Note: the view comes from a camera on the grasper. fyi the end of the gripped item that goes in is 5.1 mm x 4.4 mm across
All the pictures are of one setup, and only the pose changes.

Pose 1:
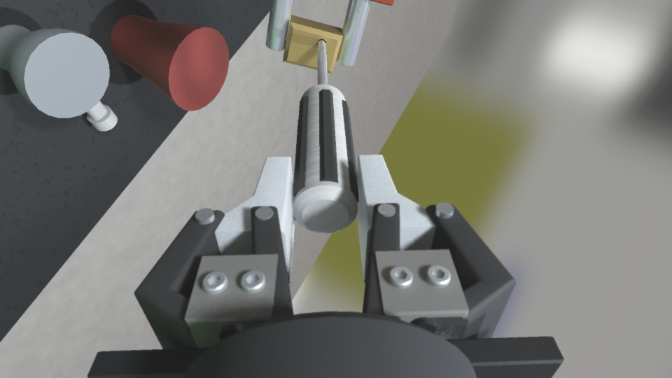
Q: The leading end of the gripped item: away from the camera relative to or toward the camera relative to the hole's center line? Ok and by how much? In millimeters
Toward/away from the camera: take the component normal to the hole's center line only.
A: 0.3 mm away

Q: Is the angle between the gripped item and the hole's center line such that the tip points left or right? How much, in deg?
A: 0°

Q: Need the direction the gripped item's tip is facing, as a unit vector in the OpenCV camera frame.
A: [-0.04, -0.64, 0.77]

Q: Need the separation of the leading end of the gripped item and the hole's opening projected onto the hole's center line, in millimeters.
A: 0.2

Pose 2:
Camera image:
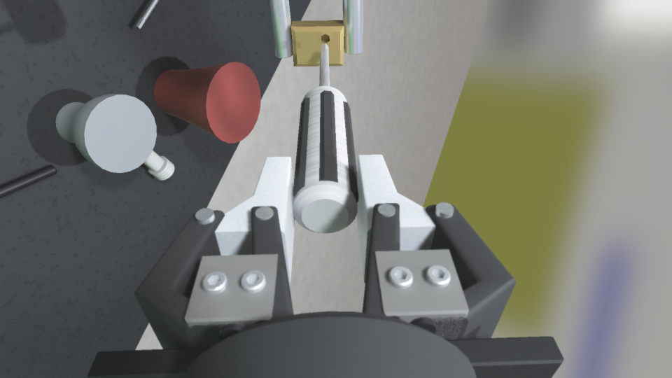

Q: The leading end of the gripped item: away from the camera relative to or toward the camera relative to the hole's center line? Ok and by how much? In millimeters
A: 2.8 mm away

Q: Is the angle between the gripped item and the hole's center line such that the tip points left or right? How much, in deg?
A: 1° right

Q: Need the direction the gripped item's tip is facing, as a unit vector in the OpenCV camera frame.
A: [-0.02, -0.63, 0.78]

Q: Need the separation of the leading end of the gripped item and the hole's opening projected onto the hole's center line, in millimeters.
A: 6.9

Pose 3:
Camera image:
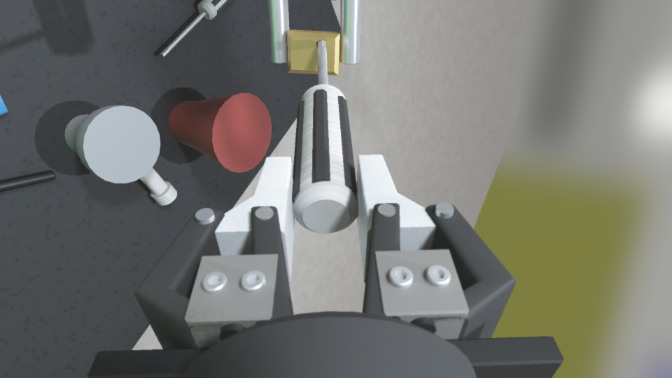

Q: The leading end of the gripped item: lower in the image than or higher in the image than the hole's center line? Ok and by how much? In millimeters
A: 0.9 mm higher

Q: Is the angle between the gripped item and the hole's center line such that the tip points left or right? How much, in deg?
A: 6° left

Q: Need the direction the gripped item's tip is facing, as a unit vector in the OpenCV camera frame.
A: [-0.04, -0.64, 0.77]

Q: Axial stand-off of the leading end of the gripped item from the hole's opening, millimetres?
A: Hard to tell when looking along the axis: probably 0 to 17 mm. A side view would settle it.

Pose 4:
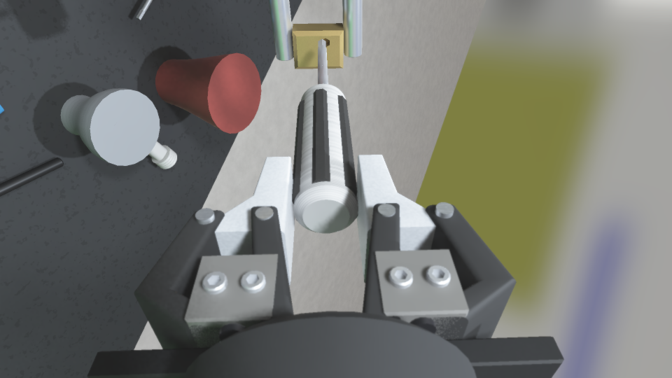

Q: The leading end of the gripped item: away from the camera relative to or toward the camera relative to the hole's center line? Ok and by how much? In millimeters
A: 3.9 mm toward

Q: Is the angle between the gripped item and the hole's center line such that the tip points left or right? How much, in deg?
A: 0°

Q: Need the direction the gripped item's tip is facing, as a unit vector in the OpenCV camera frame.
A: [-0.04, -0.64, 0.77]

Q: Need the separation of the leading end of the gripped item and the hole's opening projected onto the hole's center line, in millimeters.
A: 11.1

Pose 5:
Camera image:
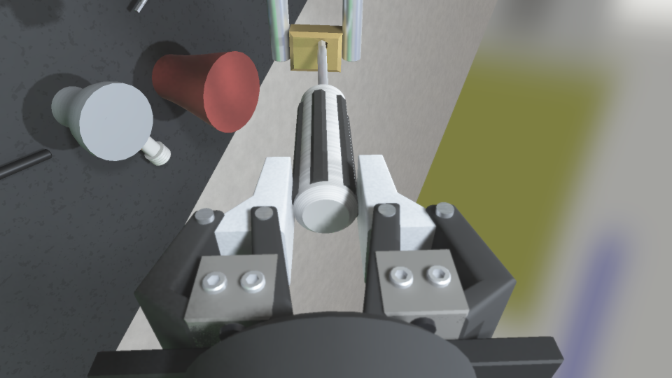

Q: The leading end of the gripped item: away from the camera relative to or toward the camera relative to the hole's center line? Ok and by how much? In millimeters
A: 1.3 mm toward

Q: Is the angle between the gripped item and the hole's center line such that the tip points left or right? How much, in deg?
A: 2° left

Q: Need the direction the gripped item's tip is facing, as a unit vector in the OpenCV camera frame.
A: [-0.04, -0.64, 0.77]

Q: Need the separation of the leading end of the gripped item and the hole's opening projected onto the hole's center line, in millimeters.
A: 1.7

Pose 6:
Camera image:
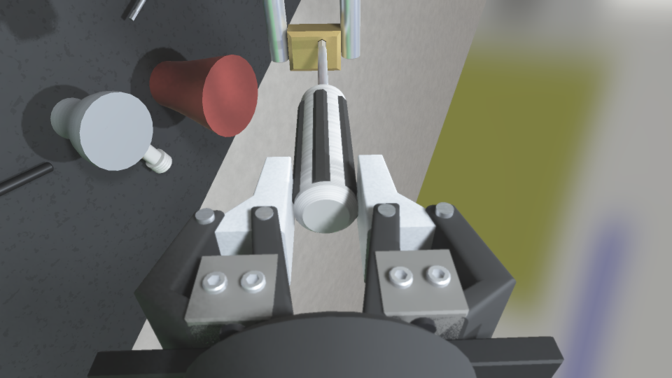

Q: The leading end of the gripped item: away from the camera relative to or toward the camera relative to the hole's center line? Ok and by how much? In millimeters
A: 0.0 mm

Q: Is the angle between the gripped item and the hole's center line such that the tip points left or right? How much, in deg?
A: 0°

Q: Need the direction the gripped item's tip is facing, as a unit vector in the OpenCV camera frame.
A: [-0.04, -0.64, 0.77]

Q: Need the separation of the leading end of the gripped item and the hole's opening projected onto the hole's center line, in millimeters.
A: 0.1

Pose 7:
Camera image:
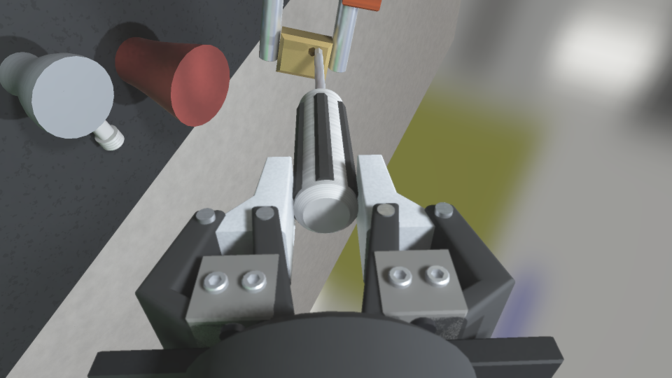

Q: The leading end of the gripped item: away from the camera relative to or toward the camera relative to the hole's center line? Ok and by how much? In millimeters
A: 1.4 mm toward

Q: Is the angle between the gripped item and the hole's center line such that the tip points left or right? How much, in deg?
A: 0°

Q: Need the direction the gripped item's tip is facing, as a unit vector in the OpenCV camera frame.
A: [-0.05, -0.61, 0.79]

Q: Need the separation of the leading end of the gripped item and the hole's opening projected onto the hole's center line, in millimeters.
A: 3.7

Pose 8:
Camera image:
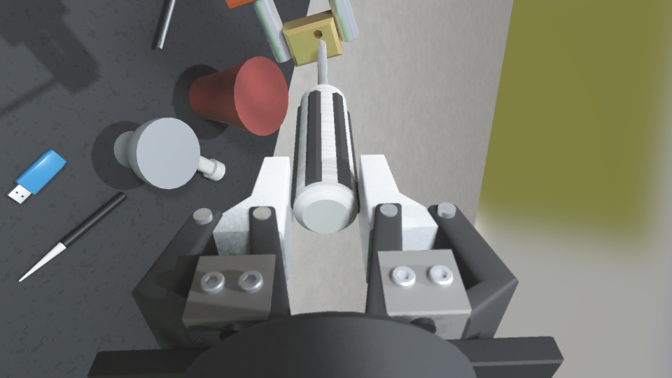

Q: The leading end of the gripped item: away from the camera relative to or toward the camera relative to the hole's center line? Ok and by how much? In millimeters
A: 1.4 mm away

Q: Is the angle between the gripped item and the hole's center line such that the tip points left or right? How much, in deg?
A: 0°

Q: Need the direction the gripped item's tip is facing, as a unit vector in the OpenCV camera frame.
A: [-0.04, -0.64, 0.77]

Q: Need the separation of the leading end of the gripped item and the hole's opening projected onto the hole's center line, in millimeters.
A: 10.5
